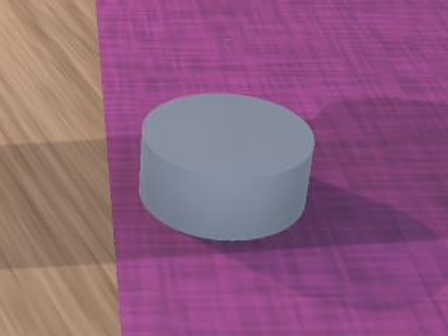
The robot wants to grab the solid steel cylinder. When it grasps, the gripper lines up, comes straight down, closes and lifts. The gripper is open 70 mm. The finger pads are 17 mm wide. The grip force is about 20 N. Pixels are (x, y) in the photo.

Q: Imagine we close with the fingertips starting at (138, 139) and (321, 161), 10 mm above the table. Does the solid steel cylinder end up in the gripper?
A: Yes.
